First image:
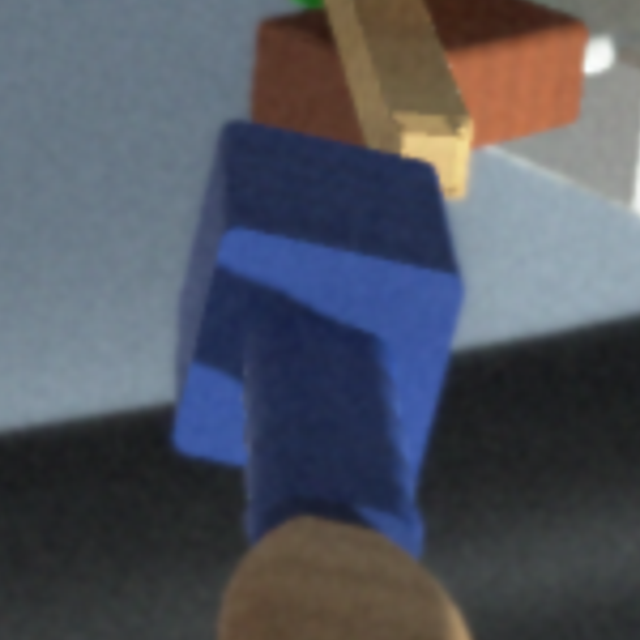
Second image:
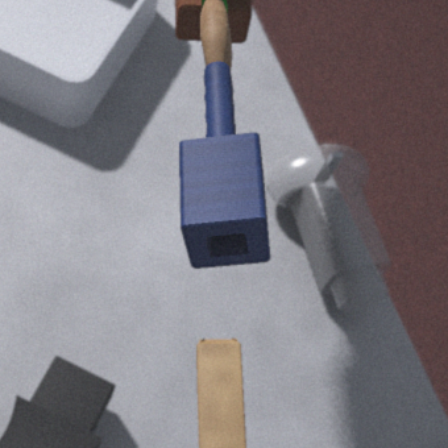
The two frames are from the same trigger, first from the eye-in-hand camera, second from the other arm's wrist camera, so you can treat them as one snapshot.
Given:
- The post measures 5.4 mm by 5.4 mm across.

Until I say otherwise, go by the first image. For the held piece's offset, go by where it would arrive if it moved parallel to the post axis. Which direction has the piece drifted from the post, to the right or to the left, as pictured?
It has drifted to the left.

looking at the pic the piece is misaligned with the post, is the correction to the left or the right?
to the right

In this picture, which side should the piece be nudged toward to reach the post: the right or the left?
It should be nudged toward the right.

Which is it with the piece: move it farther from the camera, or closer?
Move it farther from the camera, 5 mm.

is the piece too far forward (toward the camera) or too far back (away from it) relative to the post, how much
too far forward, 5 mm

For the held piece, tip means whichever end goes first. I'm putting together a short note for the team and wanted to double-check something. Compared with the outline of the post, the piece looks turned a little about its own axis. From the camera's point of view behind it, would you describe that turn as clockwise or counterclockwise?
Clockwise

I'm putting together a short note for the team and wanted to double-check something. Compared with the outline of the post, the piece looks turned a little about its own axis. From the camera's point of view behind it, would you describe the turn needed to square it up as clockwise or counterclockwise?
Counterclockwise

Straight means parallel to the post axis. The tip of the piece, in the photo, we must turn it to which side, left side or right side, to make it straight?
left

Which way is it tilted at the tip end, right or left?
right

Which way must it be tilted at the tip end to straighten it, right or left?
left
